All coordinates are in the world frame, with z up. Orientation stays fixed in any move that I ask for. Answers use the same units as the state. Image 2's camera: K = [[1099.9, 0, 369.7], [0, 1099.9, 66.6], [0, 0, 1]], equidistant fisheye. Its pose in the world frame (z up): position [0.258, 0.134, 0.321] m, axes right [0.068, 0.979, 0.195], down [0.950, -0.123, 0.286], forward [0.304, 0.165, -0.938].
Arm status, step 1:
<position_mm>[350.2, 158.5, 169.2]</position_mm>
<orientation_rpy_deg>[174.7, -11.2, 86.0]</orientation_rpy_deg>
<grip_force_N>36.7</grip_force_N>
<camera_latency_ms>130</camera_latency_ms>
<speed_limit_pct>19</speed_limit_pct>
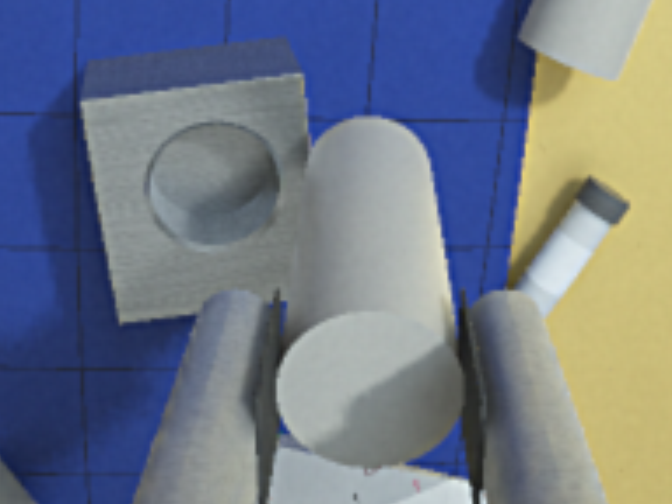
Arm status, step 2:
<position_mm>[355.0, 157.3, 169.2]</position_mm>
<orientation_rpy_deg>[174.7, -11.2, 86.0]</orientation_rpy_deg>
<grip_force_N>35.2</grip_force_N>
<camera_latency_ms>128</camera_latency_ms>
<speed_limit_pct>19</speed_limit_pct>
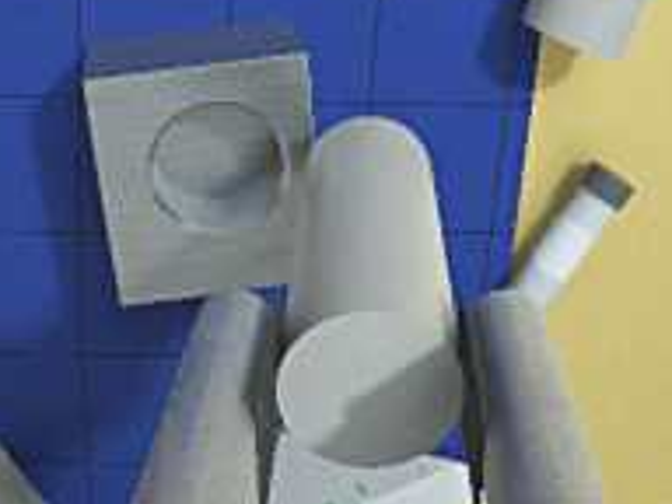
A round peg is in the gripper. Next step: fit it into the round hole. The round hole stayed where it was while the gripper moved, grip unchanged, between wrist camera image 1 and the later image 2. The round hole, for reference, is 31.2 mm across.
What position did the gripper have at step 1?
[350.2, 158.5, 169.2]
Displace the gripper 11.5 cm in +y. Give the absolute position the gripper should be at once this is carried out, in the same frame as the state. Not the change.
[355.0, 272.3, 169.2]
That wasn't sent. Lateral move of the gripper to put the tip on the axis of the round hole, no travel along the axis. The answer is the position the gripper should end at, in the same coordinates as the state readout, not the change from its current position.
[353.2, 123.8, 169.2]
